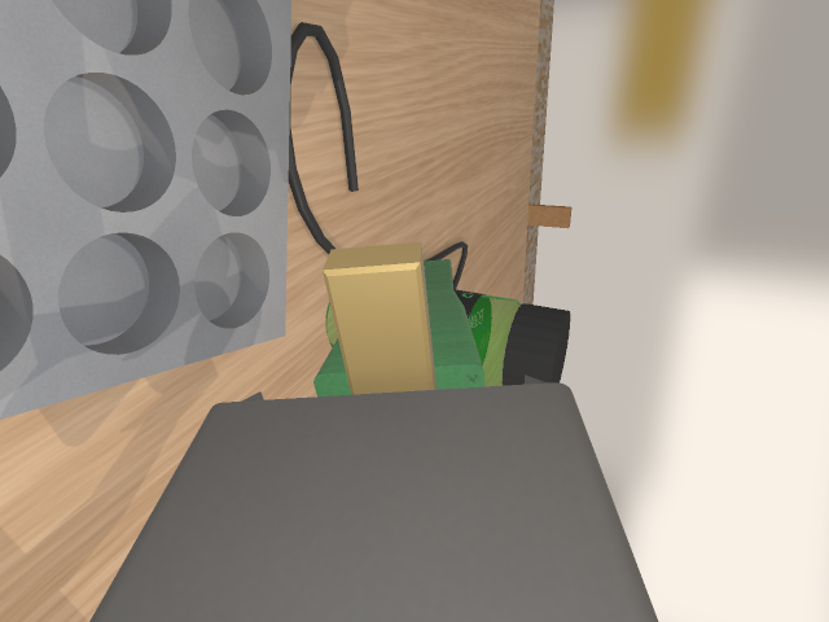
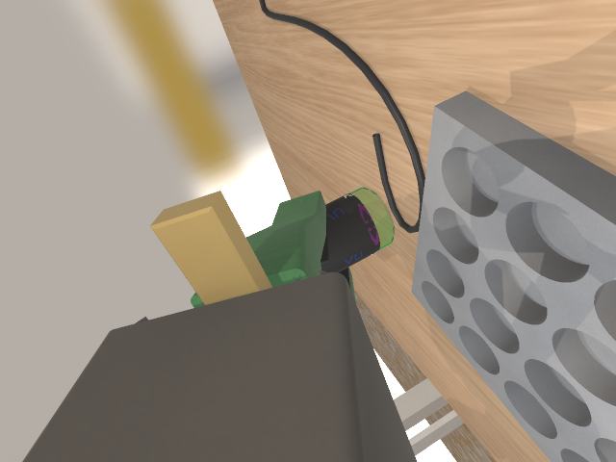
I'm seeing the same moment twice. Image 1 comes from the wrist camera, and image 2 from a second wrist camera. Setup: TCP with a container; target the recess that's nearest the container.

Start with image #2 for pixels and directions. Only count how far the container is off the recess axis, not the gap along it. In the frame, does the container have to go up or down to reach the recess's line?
It has to go down in the frame.
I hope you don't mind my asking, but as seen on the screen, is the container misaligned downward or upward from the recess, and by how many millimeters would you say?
Upward, 6 mm
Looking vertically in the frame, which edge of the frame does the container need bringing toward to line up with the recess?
The bottom edge
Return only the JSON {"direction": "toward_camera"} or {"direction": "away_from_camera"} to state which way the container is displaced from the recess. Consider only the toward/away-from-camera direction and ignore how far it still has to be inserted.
{"direction": "toward_camera"}
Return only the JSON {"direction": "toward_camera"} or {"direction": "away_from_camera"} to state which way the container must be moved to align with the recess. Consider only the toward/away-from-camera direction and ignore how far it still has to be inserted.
{"direction": "away_from_camera"}
